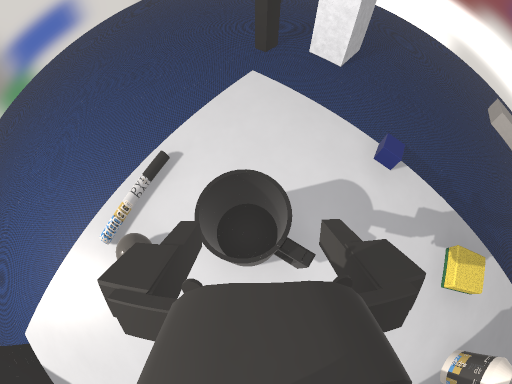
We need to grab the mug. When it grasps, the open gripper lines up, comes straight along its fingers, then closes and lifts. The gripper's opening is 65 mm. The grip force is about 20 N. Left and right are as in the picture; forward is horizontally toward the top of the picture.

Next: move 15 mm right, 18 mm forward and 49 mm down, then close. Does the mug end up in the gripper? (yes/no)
yes
